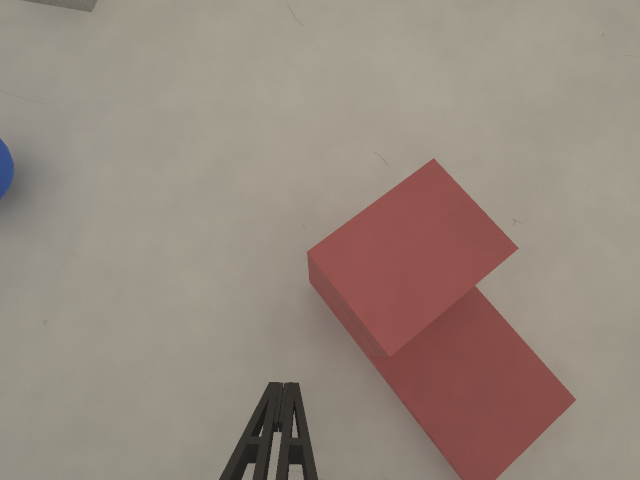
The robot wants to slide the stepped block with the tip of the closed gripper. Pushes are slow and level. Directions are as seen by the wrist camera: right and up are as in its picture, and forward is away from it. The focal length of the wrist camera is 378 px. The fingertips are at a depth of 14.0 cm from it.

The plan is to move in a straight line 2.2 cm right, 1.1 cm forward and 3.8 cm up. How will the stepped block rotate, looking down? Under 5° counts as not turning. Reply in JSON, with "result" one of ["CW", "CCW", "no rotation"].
{"result": "CW"}
